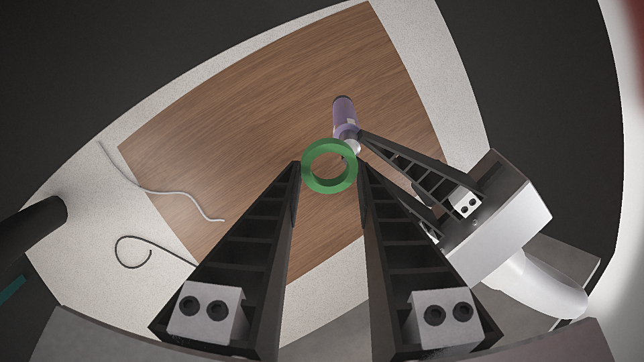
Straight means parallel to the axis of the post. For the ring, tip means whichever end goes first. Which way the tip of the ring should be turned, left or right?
It should be turned to the right.
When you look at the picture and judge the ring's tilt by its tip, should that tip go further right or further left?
The tip should go further right.
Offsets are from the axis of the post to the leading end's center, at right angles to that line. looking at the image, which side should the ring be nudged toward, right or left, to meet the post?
right
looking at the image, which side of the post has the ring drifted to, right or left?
left
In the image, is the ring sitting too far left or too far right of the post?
Left
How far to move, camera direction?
2.0 mm away from the camera.
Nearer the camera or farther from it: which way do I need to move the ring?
Farther from it.
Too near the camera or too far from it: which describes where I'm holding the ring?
Too near the camera.
